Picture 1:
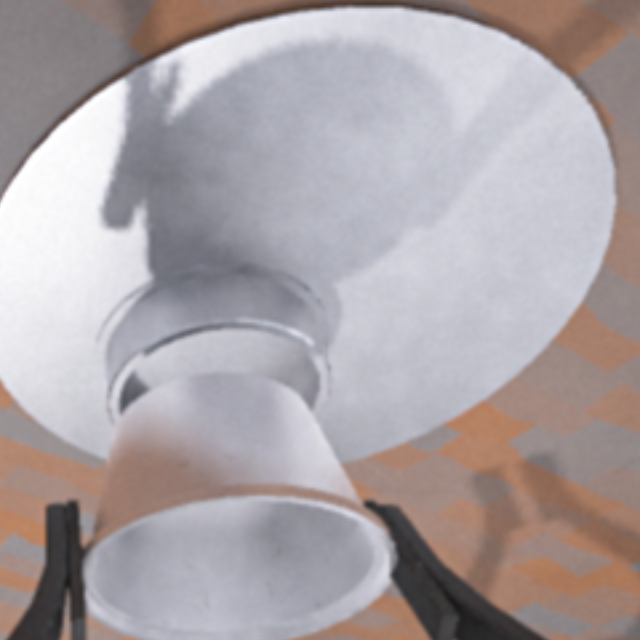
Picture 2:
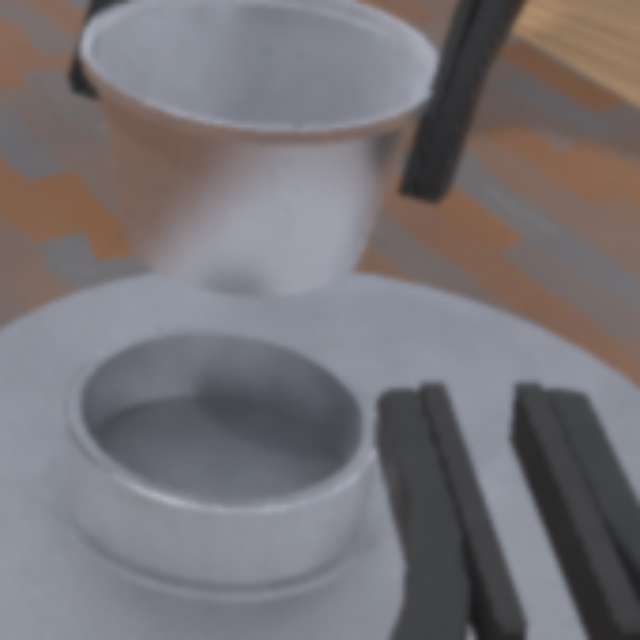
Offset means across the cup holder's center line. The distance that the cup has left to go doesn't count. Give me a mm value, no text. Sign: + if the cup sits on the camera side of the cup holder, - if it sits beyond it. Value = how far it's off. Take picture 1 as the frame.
14.6
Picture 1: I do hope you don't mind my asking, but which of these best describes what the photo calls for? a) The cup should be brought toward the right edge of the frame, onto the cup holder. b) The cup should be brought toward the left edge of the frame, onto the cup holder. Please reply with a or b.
a
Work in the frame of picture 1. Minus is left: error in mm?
-2.5 mm
